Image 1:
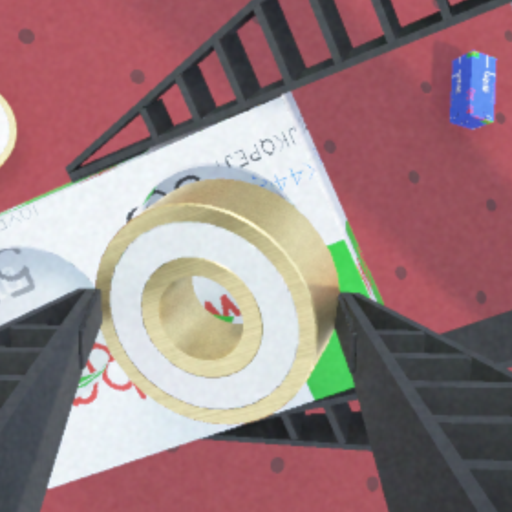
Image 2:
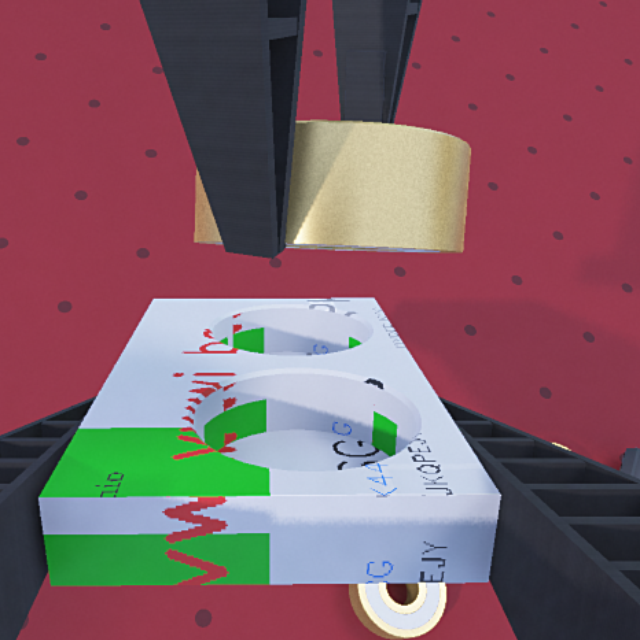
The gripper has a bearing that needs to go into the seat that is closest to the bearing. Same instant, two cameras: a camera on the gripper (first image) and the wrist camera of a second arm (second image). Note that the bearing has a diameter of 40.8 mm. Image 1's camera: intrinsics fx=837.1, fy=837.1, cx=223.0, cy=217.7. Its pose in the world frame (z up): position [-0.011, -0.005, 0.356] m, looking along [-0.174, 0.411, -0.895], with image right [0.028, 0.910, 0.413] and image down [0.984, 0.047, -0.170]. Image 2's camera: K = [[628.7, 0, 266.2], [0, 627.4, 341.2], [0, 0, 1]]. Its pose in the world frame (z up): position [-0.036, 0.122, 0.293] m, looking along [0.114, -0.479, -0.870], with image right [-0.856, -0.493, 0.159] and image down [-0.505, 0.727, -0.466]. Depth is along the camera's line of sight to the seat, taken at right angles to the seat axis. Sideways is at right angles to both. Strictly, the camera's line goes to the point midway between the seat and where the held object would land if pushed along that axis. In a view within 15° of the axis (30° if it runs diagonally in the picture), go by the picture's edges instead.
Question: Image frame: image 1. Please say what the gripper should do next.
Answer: Tilt the bearing's rear end 10° to the right and 8° nearer to the camera, pivoting on its leading end. Move the bearing 5 mm to the left and 9 mm further from the camera. Then guide it straight in.
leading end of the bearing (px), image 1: [231, 285]
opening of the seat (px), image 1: [215, 256]
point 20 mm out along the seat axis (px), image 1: [198, 288]
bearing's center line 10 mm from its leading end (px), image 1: [210, 307]
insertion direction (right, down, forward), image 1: [0.16, -0.28, 0.95]
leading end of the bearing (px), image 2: [326, 247]
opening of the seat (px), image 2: [303, 410]
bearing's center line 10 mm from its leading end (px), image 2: [329, 181]
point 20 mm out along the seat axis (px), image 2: [306, 309]
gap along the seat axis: 33 mm
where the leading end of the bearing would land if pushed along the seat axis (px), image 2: [319, 437]
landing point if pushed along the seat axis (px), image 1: [254, 231]
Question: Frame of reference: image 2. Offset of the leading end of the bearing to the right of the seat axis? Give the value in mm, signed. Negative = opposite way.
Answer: 3
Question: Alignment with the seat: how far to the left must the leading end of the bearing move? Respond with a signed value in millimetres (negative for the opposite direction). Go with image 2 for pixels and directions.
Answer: 3
